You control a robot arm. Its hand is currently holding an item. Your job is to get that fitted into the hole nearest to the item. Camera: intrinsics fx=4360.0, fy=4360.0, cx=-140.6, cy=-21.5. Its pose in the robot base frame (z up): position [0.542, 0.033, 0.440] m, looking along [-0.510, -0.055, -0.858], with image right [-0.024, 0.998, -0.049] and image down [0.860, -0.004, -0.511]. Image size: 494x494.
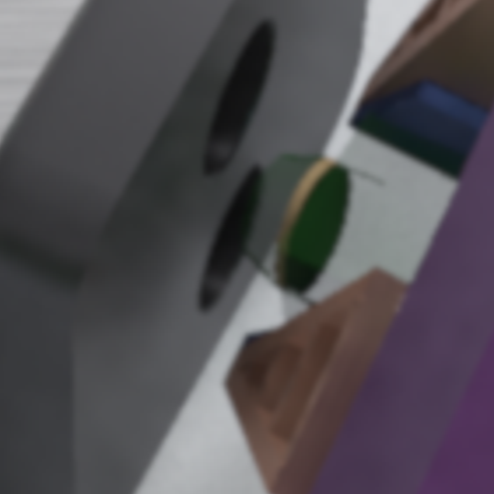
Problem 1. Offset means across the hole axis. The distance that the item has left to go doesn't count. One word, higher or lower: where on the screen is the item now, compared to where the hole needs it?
higher
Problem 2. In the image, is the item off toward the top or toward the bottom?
Top
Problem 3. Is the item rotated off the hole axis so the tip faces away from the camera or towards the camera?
away
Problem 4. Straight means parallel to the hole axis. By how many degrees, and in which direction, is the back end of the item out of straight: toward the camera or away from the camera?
8°, toward the camera
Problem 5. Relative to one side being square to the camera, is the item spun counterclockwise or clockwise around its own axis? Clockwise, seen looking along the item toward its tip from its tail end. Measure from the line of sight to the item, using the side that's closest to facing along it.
clockwise
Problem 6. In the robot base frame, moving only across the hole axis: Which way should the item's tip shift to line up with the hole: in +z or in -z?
-z
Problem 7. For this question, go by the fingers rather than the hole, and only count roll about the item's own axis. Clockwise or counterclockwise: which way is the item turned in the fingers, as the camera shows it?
clockwise
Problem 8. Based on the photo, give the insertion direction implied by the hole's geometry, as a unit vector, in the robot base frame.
[-0.46, -0.89, 0.00]
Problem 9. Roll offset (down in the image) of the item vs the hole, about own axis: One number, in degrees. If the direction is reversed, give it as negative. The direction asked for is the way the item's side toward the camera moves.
-1
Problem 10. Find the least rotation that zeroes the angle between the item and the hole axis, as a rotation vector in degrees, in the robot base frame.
[-6, 3, 5]
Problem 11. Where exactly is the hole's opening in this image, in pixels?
(232, 239)
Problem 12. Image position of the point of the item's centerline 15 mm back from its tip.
(393, 266)
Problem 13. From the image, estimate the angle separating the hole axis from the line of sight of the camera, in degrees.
79°
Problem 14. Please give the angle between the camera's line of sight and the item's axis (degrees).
72°
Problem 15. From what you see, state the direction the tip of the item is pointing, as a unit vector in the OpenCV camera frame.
[-0.82, -0.39, 0.41]
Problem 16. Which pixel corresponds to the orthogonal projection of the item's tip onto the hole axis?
(256, 249)
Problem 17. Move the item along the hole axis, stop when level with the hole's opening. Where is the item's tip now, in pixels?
(244, 195)
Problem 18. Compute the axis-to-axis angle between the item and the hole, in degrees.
8°
